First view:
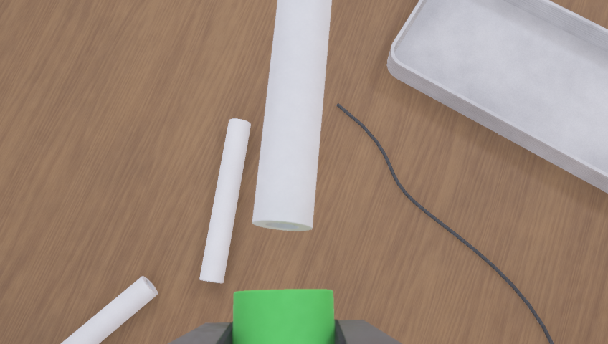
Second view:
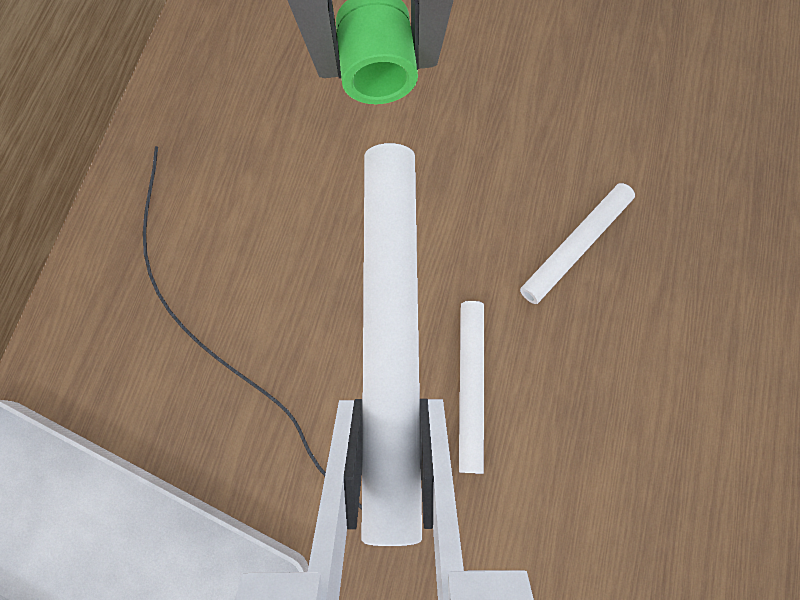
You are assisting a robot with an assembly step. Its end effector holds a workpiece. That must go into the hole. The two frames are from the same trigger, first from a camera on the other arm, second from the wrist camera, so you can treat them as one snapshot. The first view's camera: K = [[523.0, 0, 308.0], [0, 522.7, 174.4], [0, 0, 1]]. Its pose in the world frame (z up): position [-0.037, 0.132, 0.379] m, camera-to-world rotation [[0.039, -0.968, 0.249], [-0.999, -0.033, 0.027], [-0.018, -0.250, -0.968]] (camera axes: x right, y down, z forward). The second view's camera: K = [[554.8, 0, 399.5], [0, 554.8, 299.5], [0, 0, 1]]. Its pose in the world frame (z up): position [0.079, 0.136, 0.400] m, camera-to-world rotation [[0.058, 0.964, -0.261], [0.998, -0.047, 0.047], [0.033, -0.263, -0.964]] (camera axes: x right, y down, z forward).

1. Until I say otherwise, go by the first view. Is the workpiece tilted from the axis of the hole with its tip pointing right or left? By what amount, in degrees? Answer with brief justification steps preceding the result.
Tip at (282, 225)
50 mm back along its center line: (298, 61)
If it were straight, that would be at (280, 61)
The difference has a component of 17.8 px right
At about 3.32 px/mm, that's 17.8 / 3.32 = 5.4 mm
Its tail end leans asin(5.4 / 50) = 6° that way, so its tip points left
Answer: 6° left
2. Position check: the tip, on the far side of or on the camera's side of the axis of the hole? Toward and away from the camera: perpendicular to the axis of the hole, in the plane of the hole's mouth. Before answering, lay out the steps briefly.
The first view: tip at (282, 225), hole at (283, 290)
The second view: tip at (389, 156), hole at (380, 81)
Let g be the gap along the axis, d the offset away from the first view's camera, and s the offset to the right in the first view
s ≈ -0.2 mm
In the first view it looks 17.6 mm out along the axis: 1.0 g - 0.03 d = 17.6
In the second view it looks 23.4 mm out along the axis: 0.8 g + 0.6 d - 0.01 s = 23.4
Solving: g = 18.0 mm, d = 14.9 mm
Answer: far side
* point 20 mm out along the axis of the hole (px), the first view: (282, 209)
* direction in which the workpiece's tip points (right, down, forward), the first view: [-0.09, 0.97, -0.25]
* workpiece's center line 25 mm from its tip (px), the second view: (390, 226)
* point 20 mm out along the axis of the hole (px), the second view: (387, 137)
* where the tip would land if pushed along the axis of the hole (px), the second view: (383, 109)
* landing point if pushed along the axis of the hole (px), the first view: (282, 292)
